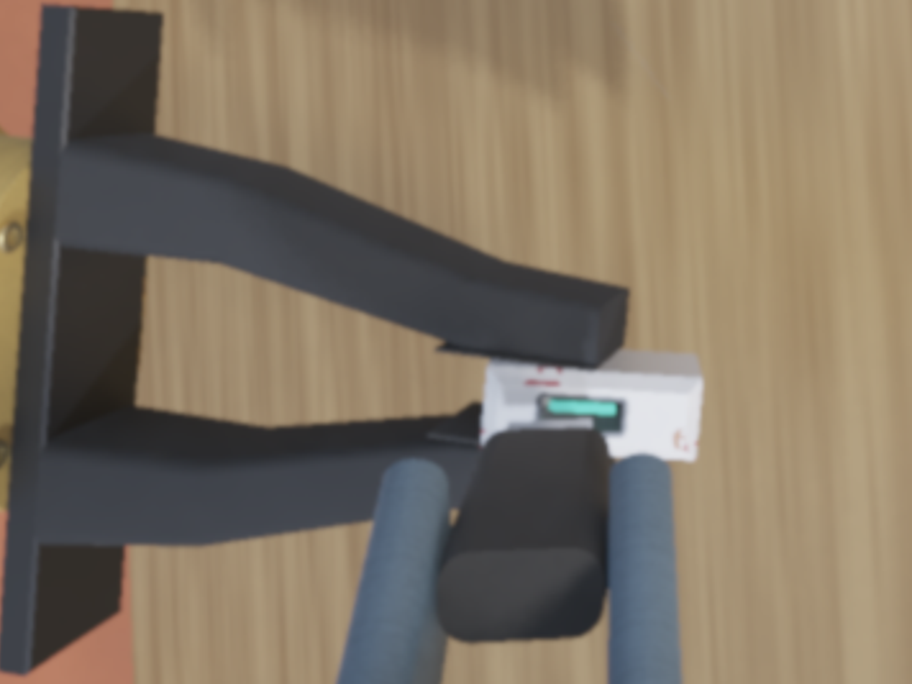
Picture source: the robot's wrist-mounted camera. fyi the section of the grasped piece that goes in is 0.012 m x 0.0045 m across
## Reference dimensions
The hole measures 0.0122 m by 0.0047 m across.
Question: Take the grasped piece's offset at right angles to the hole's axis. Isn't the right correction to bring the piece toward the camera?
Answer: Yes
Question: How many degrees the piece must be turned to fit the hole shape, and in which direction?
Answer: 4.9° clockwise
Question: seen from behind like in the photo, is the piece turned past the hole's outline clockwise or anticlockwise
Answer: anticlockwise
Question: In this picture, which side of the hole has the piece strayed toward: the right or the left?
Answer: It has strayed toward the left.
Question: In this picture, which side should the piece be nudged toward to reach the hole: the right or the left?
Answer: It should be nudged toward the right.
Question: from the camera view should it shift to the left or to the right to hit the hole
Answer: to the right
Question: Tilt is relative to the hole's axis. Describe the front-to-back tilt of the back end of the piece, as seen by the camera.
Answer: Leaning toward the camera
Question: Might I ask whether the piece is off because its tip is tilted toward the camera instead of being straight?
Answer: No
